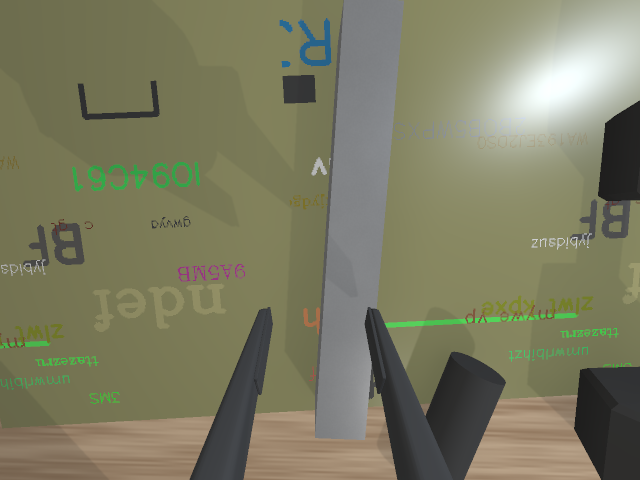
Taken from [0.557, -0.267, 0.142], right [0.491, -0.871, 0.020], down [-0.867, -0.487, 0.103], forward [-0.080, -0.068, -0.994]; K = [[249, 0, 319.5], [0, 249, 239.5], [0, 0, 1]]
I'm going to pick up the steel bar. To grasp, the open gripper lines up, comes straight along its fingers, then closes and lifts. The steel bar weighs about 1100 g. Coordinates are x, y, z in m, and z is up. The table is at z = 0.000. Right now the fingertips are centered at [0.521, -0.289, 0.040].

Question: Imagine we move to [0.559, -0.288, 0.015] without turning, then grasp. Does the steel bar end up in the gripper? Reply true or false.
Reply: true
